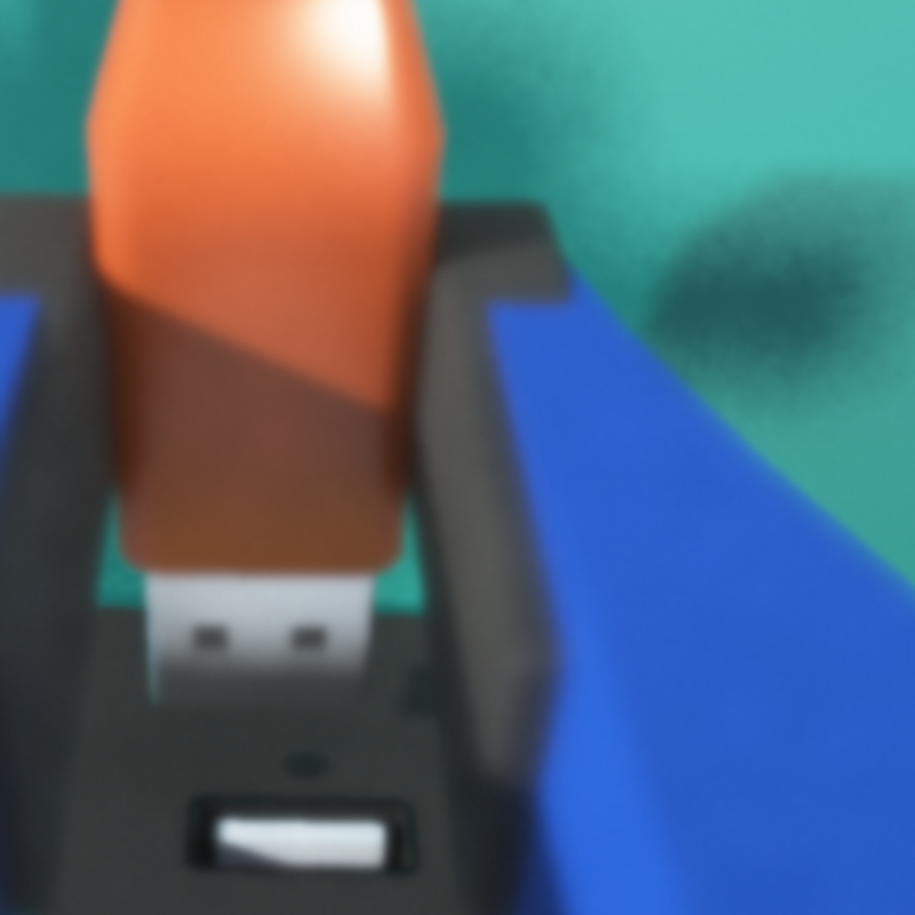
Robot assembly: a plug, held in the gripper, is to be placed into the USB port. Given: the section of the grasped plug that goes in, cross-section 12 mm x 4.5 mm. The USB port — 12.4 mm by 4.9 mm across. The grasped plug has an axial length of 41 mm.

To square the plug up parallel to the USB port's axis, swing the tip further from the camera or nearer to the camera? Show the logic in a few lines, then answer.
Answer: Tip at (259, 679)
30 mm back along its center line: (265, 210)
If it were straight, that would be at (279, 185)
The difference has a component of 23.4 px nearer to the camera
At about 8.35 px/mm, that's 23.4 / 8.35 = 2.8 mm
Its rear end leans asin(2.8 / 30) = 5° that way, so its tip points further from the camera
=> nearer
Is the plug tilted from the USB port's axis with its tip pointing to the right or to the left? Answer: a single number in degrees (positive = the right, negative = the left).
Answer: +1
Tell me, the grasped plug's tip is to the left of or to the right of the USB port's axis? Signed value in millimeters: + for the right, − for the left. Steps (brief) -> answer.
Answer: Tip at (259, 679), USB port at (301, 834)
Gap along the axis ≈ 7.4 mm
Pushed straight in, it lands at (255, 773)
Its miss has a component of 49.1 px to the left
Scale that way ≈ 16.95 px/mm
Offset = 49.1 / 16.95 = 2.9 mm
=> -2.9
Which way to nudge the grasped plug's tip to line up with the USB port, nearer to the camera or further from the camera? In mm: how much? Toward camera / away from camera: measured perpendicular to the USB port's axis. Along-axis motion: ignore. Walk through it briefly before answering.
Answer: Tip at (259, 679), USB port at (301, 834)
Gap along the axis ≈ 7.4 mm
Pushed straight in, it lands at (255, 773)
Its miss has a component of 58.7 px further from the camera
Scale that way ≈ 12.57 px/mm
Offset = 58.7 / 12.57 = 4.7 mm
=> 4.7 mm nearer
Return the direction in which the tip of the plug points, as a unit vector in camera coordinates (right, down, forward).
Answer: [-0.02, 0.79, 0.61]
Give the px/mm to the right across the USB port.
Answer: 17.4
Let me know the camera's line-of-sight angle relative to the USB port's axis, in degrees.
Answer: 43
